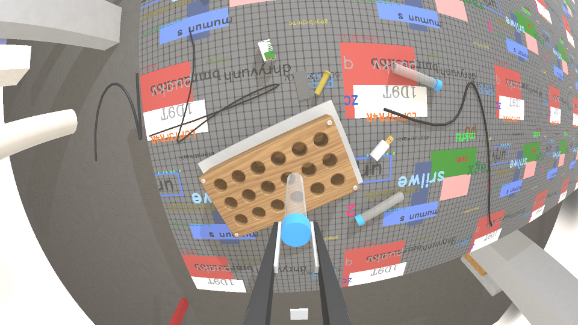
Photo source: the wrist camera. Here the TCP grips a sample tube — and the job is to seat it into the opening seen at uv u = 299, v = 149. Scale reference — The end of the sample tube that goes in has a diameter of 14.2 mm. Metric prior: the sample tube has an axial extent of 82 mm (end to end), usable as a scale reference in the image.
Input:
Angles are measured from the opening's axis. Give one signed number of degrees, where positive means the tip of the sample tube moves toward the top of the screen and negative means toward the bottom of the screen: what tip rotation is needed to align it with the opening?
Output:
-2

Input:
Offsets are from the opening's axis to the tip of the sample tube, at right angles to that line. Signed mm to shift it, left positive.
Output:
-5 mm

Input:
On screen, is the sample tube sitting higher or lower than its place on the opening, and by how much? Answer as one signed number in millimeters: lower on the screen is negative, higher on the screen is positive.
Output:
-18 mm

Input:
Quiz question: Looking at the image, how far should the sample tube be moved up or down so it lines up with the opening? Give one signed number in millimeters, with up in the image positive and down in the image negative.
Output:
+18 mm

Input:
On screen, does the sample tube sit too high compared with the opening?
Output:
No
